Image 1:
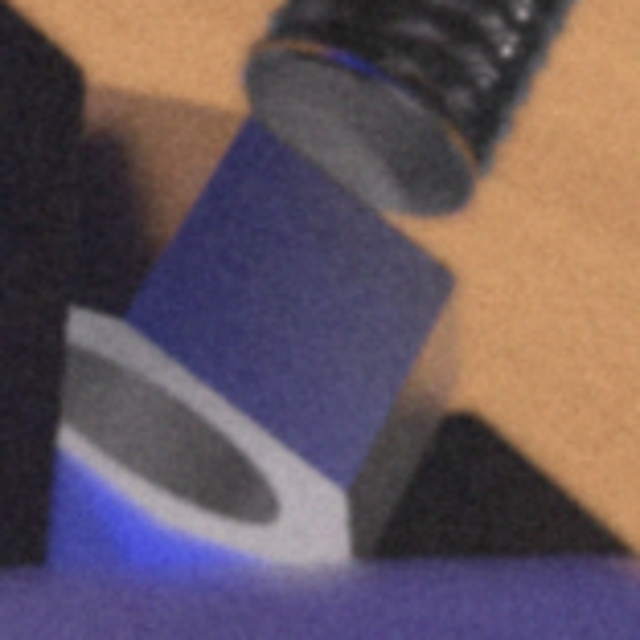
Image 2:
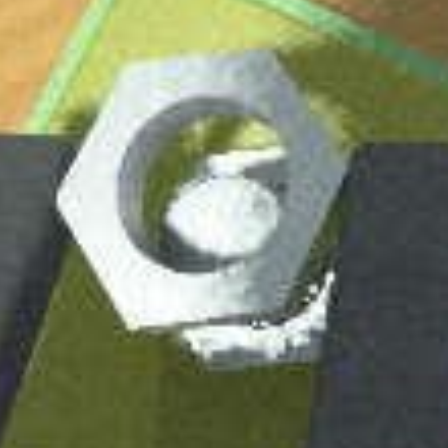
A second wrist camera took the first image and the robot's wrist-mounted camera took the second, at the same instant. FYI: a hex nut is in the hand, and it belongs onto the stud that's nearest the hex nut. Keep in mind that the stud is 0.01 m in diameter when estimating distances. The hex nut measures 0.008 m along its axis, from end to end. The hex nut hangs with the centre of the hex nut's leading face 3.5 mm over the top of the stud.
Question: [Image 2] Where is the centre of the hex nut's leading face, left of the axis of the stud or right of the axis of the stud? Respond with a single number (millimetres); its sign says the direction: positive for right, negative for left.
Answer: 0.2

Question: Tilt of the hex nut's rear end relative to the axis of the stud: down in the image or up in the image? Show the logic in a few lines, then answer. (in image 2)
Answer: Leading end at [223, 198]
10 mm back along its center line: [198, 180]
If it were straight, that would be at [198, 188]
The difference has a component of 8.3 px up in the image
At about 16.89 px/mm, that's 8.3 / 16.89 = 0.5 mm
Its rear end leans asin(0.5 / 10) = 3° that way, so its leading end points down in the image
Final answer: up

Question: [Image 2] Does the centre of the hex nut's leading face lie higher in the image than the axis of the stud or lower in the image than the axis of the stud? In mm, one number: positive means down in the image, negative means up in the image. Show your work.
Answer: Leading end at [223, 198], stud at [225, 245]
Gap along the axis ≈ 3.5 mm
Pushed straight on, it lands at [230, 201]
Its miss has a component of 44.0 px up in the image
Scale that way ≈ 15.38 px/mm
Offset = 44.0 / 15.38 = 2.9 mm
Final answer: -2.9
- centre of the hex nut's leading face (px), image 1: [264, 225]
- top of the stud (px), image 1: [352, 140]
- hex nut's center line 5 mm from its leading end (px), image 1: [195, 344]
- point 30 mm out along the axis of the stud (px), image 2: [140, 223]
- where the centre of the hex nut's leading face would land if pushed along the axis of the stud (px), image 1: [308, 148]

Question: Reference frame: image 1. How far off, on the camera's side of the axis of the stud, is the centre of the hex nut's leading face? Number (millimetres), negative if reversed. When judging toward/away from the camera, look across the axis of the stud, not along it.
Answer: -2.6

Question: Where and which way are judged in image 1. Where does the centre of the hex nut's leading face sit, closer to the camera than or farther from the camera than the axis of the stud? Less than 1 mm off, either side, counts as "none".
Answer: farther
